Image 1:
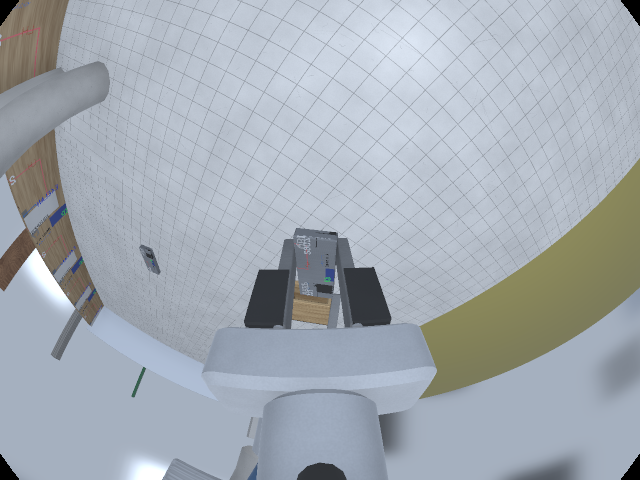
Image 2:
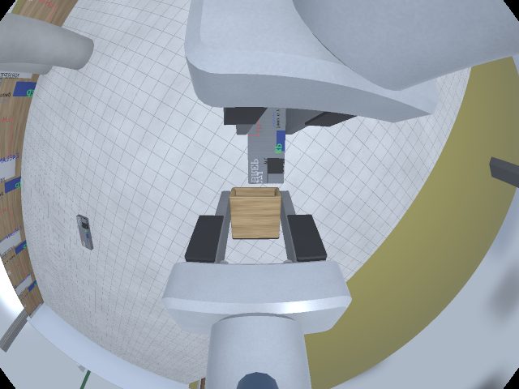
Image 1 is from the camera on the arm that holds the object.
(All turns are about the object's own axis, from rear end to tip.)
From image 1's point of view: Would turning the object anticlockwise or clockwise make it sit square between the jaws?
Anticlockwise
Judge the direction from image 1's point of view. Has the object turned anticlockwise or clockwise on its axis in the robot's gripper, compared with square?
Clockwise
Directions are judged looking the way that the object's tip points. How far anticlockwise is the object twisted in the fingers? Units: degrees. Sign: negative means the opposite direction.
-11
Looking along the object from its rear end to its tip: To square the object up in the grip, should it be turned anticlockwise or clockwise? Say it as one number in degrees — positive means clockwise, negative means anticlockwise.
-11
